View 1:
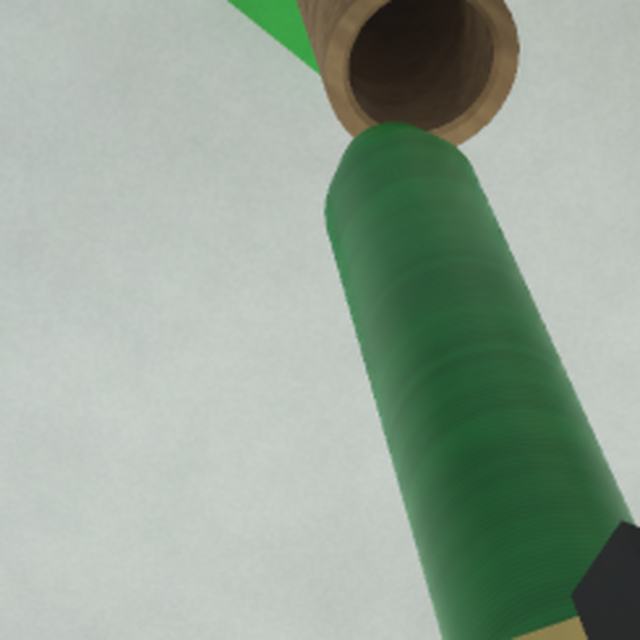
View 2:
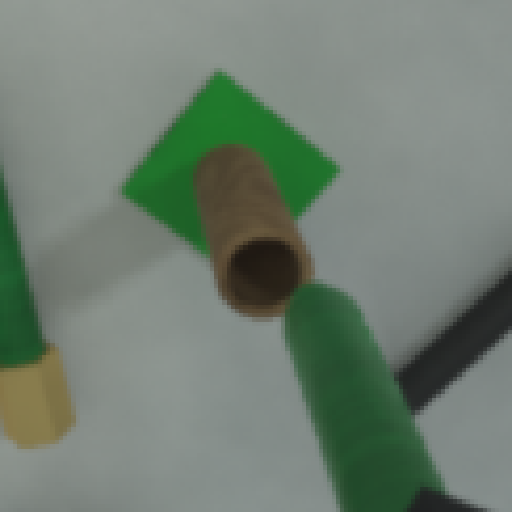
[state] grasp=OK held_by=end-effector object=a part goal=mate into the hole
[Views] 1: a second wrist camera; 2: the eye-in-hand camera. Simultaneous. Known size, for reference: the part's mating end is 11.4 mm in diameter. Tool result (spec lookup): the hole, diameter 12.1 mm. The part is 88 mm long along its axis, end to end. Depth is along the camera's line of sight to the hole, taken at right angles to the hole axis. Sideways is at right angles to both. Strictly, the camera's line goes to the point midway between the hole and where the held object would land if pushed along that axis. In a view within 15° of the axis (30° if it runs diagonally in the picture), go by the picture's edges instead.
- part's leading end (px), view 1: (388, 169)
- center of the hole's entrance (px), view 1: (421, 65)
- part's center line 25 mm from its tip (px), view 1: (443, 321)
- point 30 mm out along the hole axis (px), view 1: (490, 217)
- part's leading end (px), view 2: (314, 305)
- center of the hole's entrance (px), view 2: (264, 274)
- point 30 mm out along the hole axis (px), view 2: (292, 356)
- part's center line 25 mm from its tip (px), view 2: (347, 385)
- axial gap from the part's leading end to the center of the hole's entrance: 16.9 mm
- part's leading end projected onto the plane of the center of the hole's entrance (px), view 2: (296, 263)
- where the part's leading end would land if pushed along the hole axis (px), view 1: (358, 88)
